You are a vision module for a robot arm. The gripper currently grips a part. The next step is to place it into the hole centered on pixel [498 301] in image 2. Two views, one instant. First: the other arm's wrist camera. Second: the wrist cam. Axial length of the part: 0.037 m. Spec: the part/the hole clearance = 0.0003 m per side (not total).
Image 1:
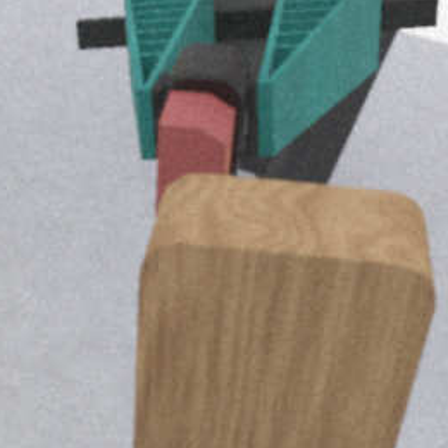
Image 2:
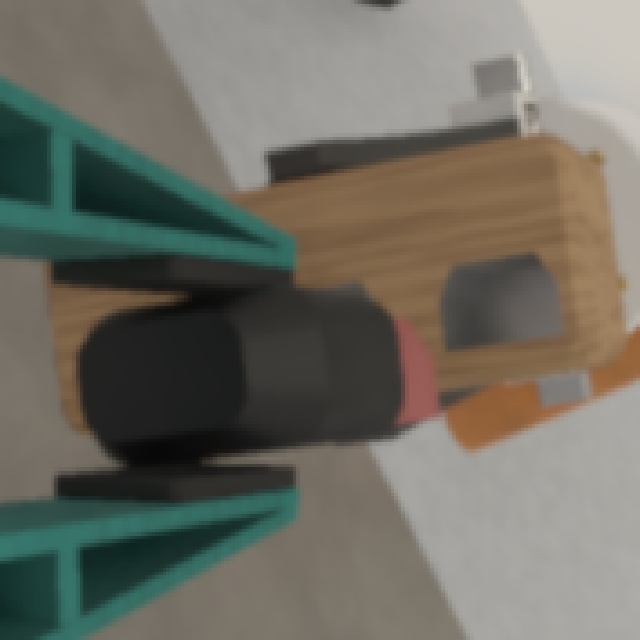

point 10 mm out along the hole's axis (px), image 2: (473, 296)
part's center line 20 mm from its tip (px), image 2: (271, 377)
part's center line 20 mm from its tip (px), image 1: (202, 128)
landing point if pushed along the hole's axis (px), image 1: (162, 282)
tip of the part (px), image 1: (190, 175)
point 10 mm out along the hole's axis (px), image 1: (242, 223)
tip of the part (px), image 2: (364, 377)
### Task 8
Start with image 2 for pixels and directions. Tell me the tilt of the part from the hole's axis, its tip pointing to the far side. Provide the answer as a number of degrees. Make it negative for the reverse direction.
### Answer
0
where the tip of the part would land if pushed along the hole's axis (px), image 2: (473, 376)
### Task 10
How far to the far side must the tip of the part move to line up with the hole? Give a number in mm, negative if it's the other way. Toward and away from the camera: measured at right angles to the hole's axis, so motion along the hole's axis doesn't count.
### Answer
-3.0
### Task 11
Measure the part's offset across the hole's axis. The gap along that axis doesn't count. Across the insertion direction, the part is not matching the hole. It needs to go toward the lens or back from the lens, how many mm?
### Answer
Toward the lens, 3.0 mm.
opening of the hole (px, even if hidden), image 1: (236, 258)
